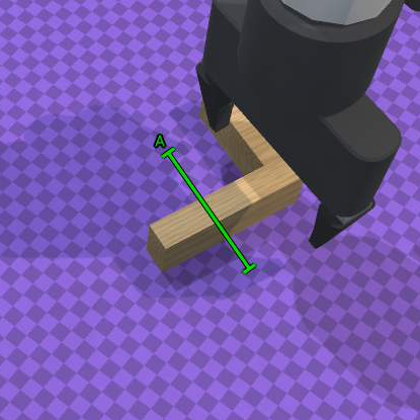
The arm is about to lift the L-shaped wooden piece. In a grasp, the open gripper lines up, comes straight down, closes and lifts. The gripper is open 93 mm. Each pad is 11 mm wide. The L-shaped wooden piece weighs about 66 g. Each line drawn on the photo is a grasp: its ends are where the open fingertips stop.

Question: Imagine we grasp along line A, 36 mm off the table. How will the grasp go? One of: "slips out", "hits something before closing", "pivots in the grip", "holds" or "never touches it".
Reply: never touches it
